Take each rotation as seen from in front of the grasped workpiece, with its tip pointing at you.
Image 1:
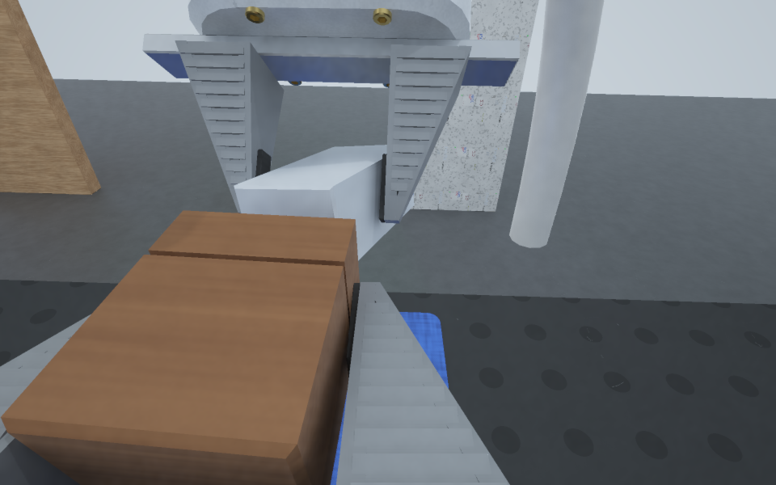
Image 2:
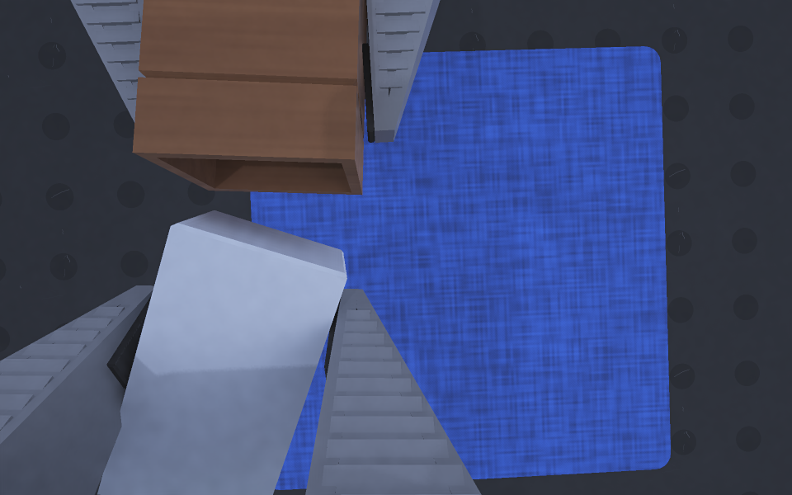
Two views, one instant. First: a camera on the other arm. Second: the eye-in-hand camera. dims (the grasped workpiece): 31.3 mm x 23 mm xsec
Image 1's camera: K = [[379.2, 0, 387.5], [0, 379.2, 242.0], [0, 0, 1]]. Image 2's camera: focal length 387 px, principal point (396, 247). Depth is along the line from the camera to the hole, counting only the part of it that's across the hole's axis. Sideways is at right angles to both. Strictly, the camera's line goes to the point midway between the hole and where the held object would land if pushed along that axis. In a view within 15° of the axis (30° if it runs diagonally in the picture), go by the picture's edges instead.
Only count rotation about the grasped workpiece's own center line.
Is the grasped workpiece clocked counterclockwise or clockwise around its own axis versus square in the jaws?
Counterclockwise

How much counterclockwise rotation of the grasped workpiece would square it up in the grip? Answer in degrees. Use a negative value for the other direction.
-8
